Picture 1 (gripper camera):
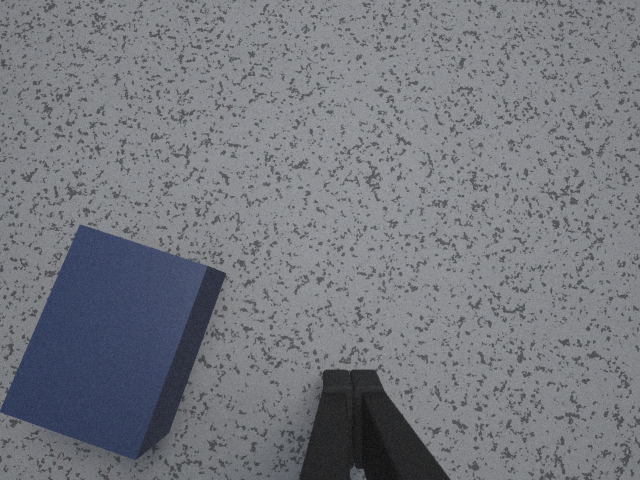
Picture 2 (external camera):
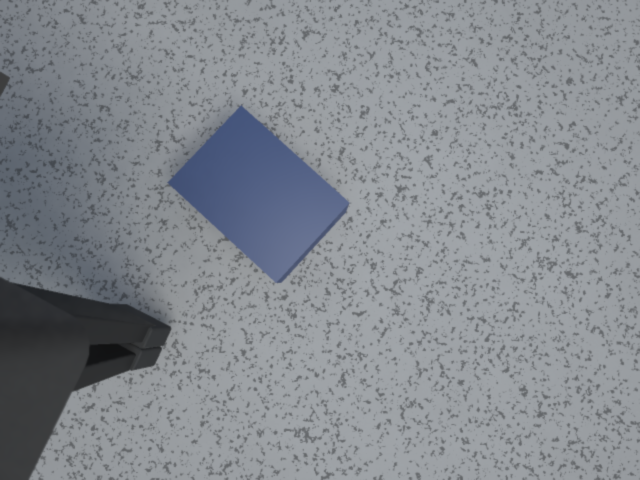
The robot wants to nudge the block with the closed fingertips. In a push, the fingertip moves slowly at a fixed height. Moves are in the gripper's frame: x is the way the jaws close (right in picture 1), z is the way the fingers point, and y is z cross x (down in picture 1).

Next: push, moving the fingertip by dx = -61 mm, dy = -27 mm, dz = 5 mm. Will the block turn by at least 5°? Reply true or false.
true

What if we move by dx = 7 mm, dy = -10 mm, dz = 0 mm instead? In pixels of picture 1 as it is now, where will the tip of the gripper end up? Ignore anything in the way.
(372, 374)

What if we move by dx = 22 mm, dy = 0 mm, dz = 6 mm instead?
(412, 397)

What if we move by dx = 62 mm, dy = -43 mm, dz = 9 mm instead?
(524, 271)
